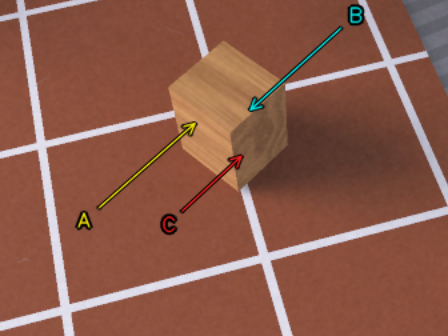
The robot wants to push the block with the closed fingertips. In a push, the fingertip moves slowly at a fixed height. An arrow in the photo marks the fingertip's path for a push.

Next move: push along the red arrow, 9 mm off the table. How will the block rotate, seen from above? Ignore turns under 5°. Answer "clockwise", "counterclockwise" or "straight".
counterclockwise
